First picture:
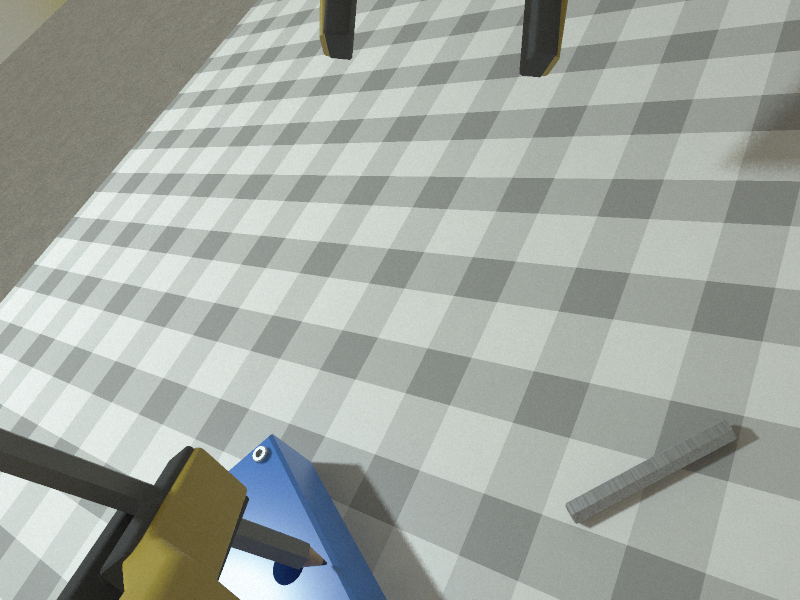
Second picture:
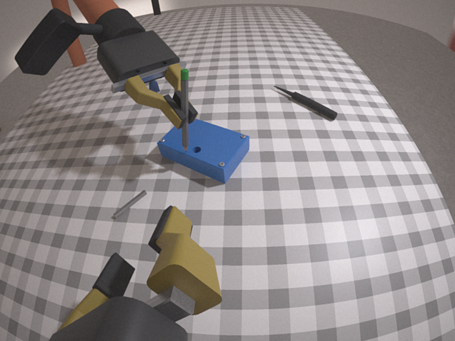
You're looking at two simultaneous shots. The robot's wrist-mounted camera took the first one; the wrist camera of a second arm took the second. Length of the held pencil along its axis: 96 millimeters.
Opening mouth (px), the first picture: (288, 565)
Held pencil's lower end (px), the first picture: (326, 563)
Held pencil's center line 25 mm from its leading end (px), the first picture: (253, 538)
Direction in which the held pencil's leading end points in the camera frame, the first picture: [0.59, 0.50, 0.63]
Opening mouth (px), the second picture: (196, 149)
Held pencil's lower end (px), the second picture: (185, 152)
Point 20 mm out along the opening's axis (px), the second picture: (193, 136)
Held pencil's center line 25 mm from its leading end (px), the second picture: (185, 134)
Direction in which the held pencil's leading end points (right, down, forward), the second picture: [-0.09, 0.70, 0.71]
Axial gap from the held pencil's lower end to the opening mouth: 1.4 mm
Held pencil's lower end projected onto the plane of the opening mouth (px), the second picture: (185, 153)
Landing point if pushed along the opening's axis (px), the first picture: (329, 565)
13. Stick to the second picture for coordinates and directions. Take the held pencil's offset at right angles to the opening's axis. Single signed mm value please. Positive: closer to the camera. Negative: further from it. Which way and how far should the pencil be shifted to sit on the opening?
-1.0
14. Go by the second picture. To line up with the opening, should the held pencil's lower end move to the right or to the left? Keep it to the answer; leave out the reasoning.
Right
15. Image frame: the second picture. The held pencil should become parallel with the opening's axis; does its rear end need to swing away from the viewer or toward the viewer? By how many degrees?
3° toward
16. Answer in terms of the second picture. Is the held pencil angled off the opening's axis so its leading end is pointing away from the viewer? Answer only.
No
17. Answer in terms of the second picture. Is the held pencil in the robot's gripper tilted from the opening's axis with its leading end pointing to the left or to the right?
Left
